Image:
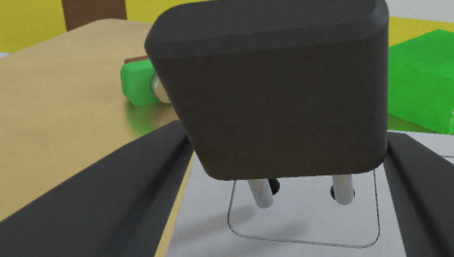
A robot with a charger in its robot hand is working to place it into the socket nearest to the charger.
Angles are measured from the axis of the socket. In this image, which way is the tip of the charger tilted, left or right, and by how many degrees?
Right, 11 degrees
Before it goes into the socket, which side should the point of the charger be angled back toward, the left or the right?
It should be angled back toward the left.
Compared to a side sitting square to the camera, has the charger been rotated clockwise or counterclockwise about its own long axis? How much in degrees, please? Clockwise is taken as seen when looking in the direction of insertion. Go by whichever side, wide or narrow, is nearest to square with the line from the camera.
clockwise, 13°
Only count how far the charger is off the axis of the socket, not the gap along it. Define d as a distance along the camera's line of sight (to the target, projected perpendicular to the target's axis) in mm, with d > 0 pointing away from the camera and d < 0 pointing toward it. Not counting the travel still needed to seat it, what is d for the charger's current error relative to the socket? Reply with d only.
-5.5
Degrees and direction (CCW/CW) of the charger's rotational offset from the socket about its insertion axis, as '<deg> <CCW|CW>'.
2 CCW
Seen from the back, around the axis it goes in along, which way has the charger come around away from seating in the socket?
Counterclockwise
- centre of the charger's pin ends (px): (304, 199)
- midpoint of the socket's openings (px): (304, 189)
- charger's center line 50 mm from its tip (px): (262, 24)
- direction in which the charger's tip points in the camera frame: [0.17, 0.71, 0.69]
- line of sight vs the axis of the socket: 34°
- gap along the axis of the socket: 3.7 mm
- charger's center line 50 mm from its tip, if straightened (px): (324, 22)
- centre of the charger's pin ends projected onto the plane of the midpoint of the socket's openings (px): (303, 208)
